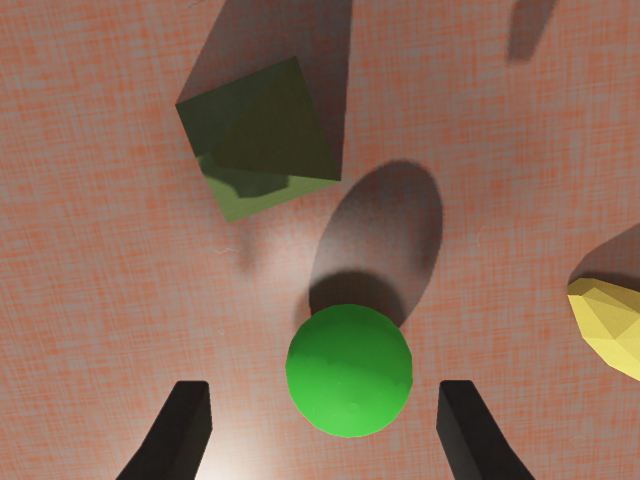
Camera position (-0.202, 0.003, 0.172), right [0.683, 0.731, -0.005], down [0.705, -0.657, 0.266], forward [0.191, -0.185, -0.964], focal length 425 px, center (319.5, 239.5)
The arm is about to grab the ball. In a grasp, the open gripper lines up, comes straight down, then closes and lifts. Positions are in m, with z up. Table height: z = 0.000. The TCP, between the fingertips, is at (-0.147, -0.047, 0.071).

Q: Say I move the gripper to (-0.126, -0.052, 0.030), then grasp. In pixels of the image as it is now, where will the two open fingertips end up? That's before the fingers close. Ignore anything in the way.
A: (271, 378) and (435, 378)

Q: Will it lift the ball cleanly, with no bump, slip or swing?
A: Yes.
